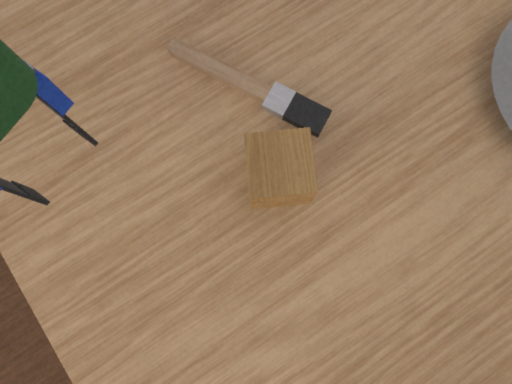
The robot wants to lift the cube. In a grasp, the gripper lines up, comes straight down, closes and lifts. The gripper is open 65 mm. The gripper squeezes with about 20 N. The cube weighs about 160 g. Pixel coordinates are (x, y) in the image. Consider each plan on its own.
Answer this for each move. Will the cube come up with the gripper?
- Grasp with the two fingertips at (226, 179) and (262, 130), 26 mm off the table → No
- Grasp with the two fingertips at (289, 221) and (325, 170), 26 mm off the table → No
